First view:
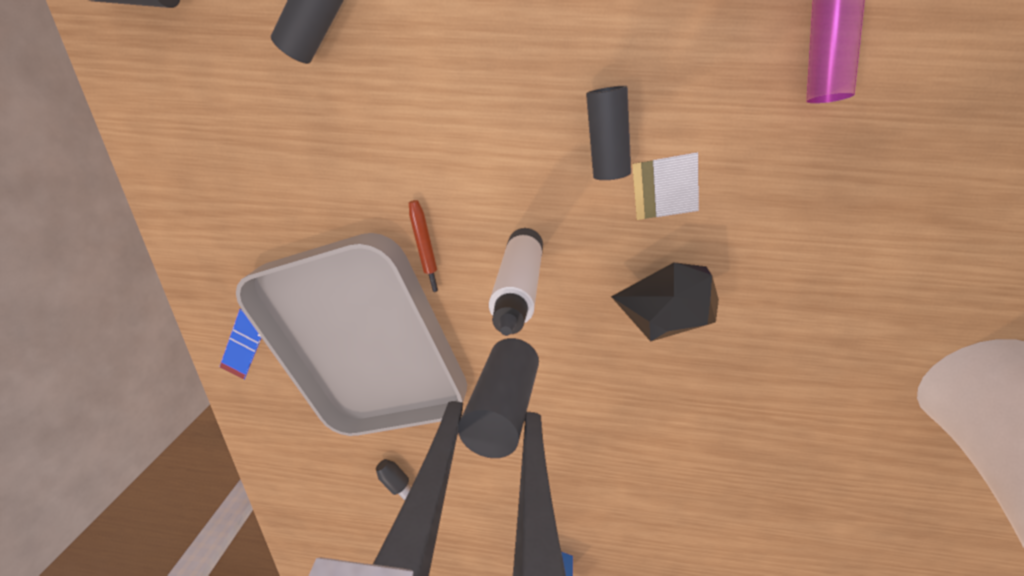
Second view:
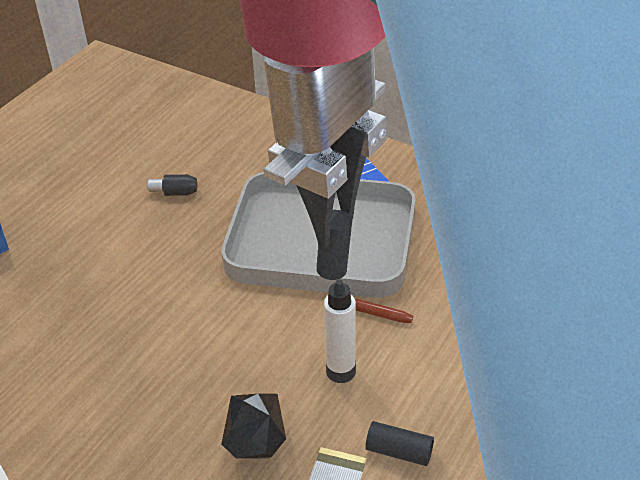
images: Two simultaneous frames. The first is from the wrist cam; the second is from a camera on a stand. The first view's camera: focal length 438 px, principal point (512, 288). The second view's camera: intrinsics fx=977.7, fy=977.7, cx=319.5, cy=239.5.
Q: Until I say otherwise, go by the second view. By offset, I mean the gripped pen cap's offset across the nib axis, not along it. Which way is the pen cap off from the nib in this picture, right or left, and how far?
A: Left, 4 mm

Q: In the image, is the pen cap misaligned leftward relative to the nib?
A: Yes

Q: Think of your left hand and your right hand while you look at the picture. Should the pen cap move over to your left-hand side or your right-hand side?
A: It should move over to the right-hand side.

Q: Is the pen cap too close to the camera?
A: Yes.

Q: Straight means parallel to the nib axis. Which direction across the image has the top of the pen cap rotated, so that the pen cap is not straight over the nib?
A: Right

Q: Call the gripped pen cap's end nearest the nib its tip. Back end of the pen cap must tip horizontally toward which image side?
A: Left

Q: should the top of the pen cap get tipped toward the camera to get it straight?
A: yes

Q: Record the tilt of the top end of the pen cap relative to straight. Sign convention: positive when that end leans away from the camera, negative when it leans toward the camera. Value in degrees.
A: 3°
